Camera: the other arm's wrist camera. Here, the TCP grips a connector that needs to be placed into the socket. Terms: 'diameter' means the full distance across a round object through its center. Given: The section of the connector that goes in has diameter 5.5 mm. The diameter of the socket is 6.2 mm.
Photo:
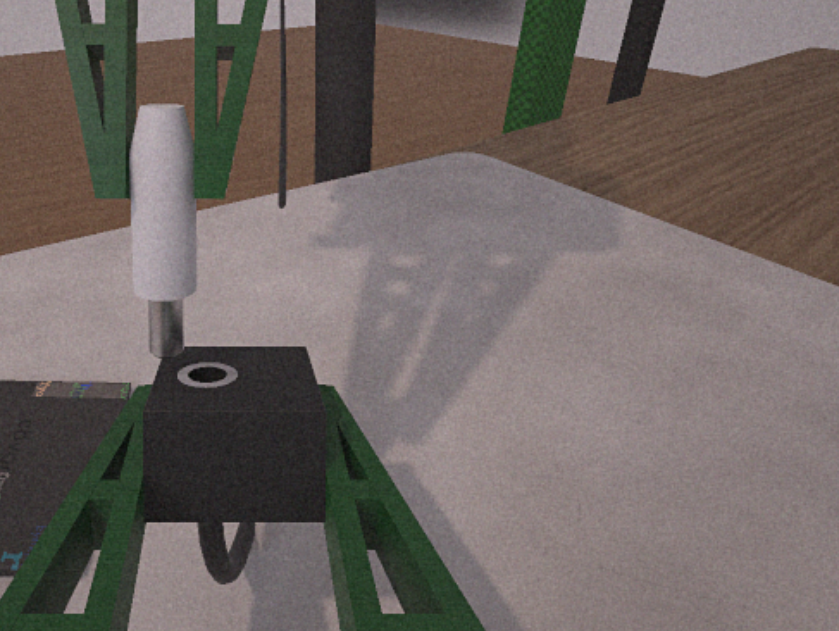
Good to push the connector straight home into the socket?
Not yet. Tilt the connector's rear end 8 deg farther from the camera, pivoting on its leading end. Move the connector 6.4 mm right and 0.7 mm closer to the camera. Then push it straight in.
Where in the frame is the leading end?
(166, 353)
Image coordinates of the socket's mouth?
(207, 374)
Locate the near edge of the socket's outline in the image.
(208, 383)
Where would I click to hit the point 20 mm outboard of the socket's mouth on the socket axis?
(207, 249)
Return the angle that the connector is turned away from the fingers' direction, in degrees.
15 deg
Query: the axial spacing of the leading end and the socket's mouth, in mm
3.5 mm
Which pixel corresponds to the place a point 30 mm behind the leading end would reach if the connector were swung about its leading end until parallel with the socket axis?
(165, 163)
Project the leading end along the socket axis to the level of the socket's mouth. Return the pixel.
(166, 374)
